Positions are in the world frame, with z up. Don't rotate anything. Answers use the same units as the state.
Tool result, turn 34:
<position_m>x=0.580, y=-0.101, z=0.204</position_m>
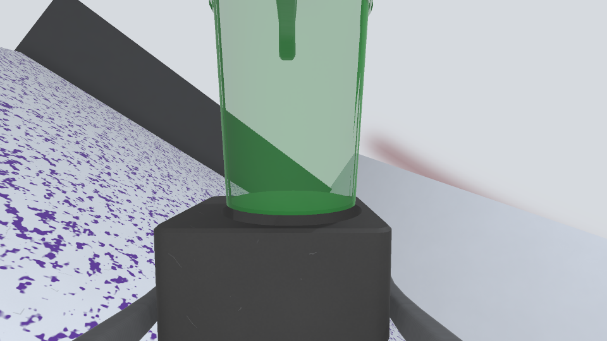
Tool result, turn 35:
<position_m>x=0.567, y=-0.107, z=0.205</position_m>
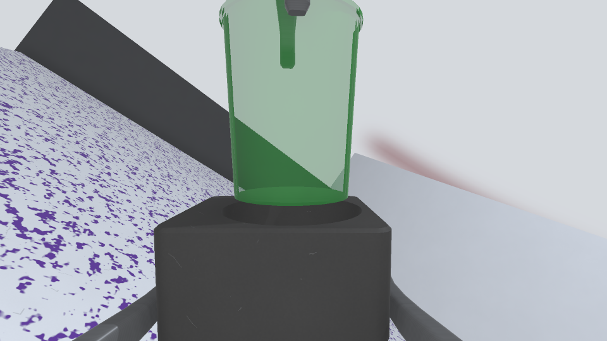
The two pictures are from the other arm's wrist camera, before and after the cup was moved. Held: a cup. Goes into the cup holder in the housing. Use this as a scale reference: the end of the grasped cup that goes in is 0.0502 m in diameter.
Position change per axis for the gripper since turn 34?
x=-0.013, y=-0.006, z=0.001
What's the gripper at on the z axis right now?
0.205 m
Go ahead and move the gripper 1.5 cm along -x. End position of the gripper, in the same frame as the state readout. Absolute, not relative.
x=0.552, y=-0.107, z=0.205
